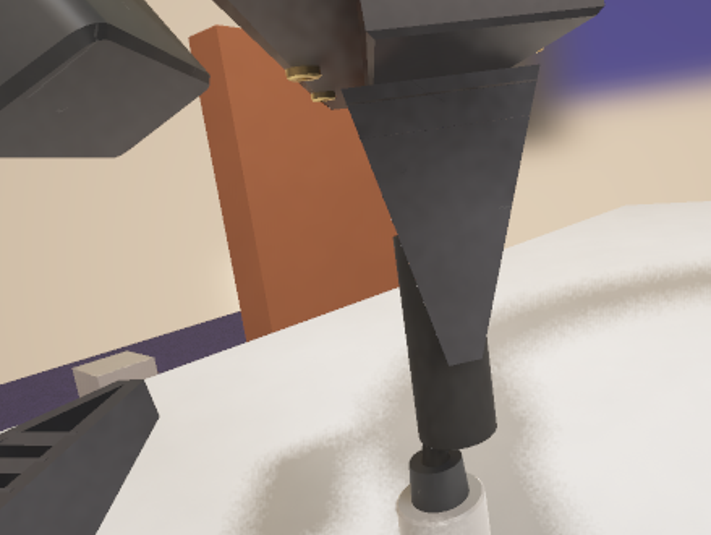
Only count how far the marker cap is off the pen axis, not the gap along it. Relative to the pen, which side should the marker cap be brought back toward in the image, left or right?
Left
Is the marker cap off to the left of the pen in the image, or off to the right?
It's off to the right.
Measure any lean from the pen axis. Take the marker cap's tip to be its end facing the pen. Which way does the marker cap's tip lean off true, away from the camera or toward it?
Toward
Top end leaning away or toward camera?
away
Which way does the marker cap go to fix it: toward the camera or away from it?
Away from the camera, 1.6 mm.
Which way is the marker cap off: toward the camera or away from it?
Toward the camera, 1.6 mm.
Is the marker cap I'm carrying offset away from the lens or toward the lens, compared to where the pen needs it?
It's offset toward the lens.
